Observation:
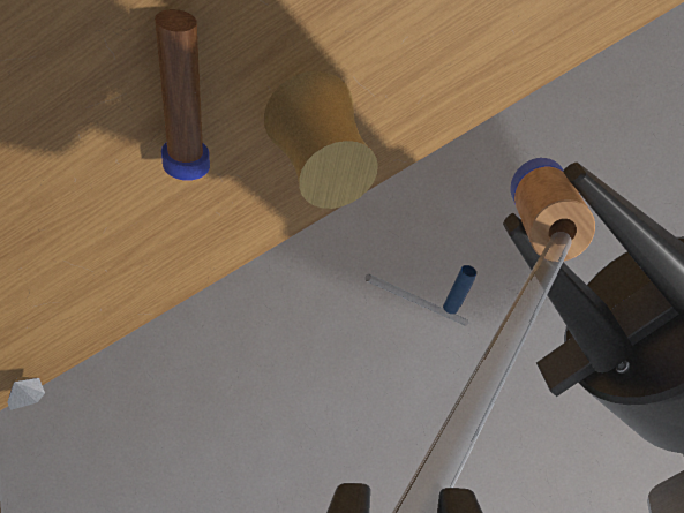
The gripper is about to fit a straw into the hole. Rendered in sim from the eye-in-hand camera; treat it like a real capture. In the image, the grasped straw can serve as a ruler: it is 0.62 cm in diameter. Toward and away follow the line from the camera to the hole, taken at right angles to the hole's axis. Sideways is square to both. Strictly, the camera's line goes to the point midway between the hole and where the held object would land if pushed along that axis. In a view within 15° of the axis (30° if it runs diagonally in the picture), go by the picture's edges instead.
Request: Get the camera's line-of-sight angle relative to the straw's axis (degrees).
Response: 20°

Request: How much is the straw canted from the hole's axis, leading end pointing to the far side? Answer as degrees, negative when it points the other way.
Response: +14

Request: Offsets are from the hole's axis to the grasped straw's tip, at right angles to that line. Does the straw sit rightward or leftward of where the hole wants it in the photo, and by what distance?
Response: Leftward, 1.8 mm

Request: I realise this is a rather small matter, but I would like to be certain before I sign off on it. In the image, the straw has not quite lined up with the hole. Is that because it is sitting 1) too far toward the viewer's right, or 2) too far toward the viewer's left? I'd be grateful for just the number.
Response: 2

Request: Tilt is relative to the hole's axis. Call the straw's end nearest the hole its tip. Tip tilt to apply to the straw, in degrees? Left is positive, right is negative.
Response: +16°

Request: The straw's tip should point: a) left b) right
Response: a

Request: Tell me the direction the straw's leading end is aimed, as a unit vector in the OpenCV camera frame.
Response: [0.37, -0.48, 0.79]

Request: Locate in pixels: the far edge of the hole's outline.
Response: (568, 243)

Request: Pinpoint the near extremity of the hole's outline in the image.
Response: (556, 220)

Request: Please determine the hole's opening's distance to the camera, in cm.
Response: 20.9 cm

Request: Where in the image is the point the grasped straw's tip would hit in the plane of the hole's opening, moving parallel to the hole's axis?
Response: (559, 240)

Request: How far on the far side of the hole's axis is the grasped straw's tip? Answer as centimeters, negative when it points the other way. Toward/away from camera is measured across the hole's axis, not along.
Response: +0.19

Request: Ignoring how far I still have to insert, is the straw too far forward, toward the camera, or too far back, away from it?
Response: It's too far back.

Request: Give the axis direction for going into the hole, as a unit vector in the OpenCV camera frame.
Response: [0.02, -0.57, 0.82]

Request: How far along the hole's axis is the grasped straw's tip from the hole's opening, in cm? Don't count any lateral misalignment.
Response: 0.13 cm

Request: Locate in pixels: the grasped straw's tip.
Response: (560, 242)

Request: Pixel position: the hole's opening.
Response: (562, 231)
